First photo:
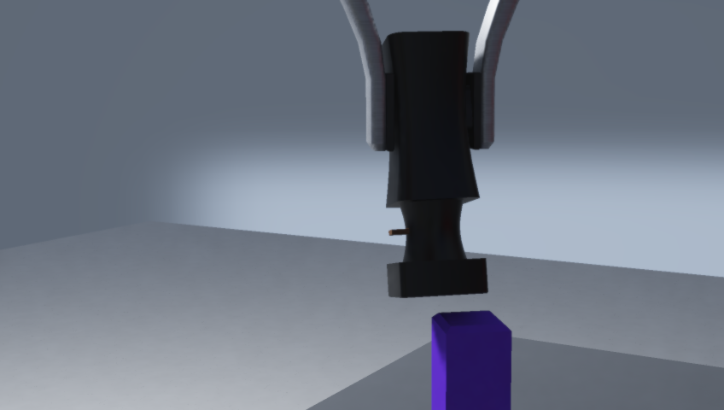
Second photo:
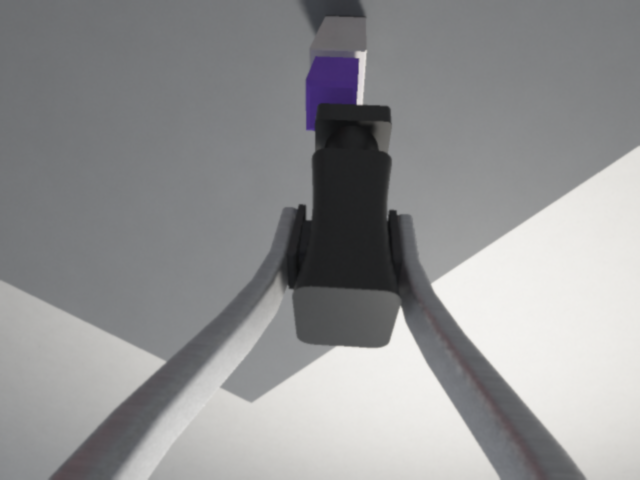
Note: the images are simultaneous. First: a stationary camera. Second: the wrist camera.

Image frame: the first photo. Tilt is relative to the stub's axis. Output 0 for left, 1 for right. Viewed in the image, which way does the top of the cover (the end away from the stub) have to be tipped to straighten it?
1
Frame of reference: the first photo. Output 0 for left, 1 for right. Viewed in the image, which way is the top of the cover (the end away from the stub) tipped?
0
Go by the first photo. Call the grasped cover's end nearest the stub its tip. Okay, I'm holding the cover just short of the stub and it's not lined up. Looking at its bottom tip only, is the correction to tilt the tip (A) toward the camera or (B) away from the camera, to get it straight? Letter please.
B
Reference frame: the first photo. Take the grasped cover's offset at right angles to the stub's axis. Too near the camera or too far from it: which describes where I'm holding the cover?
Too far from it.
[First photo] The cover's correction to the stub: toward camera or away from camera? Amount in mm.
Toward camera, 4.5 mm.
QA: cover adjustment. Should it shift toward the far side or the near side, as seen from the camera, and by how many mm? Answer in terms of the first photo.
Near side, 4.5 mm
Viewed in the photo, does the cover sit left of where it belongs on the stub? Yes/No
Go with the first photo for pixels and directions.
Yes
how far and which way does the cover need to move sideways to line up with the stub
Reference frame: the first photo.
8.5 mm right
